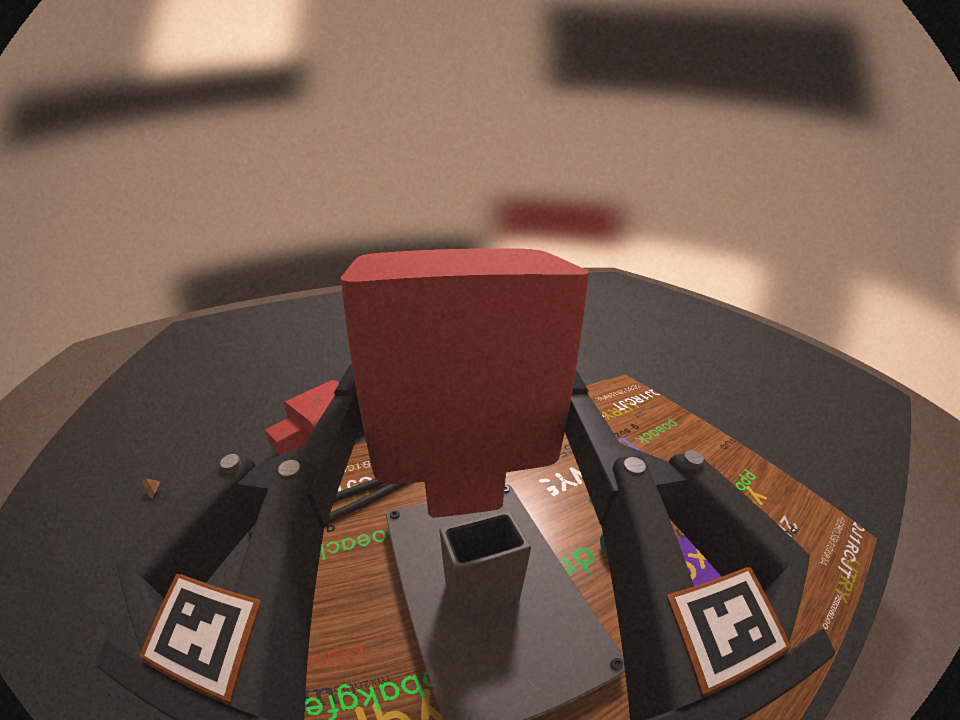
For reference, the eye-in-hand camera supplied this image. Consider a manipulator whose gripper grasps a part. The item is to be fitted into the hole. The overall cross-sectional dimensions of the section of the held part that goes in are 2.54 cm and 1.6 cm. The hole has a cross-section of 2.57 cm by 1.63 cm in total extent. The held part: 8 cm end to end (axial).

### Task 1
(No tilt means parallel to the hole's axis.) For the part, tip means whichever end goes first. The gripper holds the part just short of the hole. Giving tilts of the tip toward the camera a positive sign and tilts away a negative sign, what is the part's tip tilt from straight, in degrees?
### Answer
-2°
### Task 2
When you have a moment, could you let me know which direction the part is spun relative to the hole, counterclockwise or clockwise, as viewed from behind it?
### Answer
Clockwise
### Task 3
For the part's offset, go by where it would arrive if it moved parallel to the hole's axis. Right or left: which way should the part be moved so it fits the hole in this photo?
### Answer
right
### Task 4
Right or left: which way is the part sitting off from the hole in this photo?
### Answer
left
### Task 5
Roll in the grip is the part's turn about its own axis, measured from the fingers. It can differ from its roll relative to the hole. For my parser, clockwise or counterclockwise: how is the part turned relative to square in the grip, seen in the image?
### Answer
counterclockwise
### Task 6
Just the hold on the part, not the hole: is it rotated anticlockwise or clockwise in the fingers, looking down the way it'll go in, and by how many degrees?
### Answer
Anticlockwise, 8°
